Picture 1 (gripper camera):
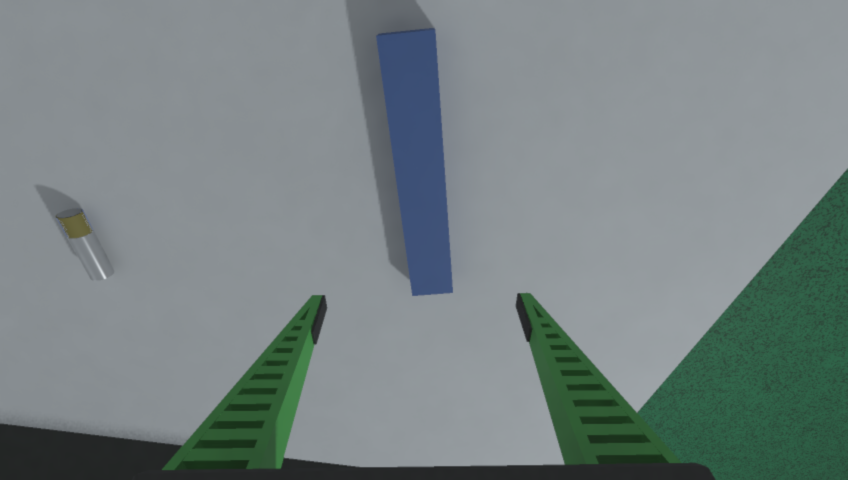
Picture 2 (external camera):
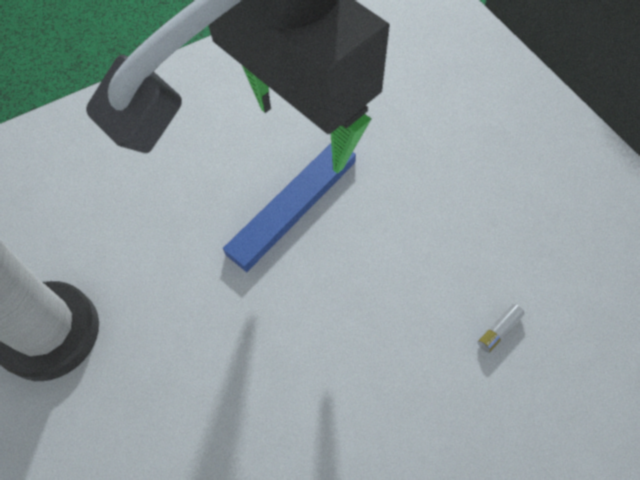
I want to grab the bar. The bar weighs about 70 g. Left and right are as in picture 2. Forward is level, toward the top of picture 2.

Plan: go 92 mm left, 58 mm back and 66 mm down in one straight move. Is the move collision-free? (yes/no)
yes
